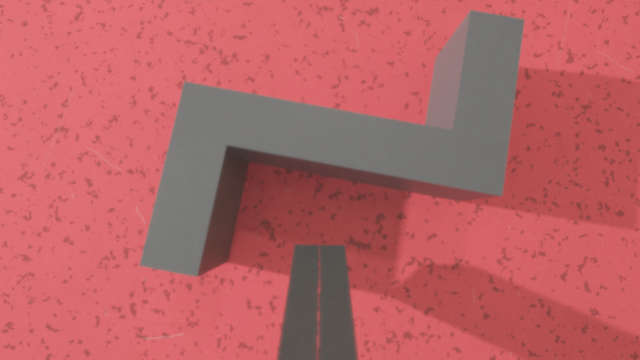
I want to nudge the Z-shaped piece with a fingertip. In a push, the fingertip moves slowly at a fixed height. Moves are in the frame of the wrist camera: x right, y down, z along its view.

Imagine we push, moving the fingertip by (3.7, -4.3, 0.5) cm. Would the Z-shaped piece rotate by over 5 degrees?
Yes

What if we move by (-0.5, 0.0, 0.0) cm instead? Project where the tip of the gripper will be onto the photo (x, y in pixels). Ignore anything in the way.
(305, 264)

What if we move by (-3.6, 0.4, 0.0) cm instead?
(209, 274)
